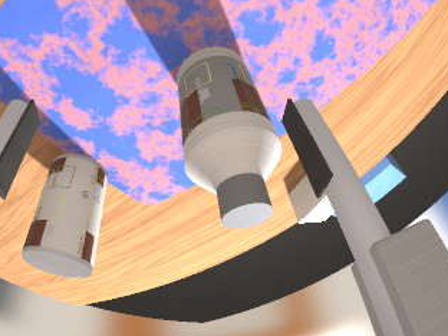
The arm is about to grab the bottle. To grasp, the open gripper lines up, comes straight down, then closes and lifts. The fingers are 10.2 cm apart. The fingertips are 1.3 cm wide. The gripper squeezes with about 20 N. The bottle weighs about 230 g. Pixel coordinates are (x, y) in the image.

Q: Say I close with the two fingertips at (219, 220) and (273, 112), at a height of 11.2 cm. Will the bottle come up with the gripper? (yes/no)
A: yes
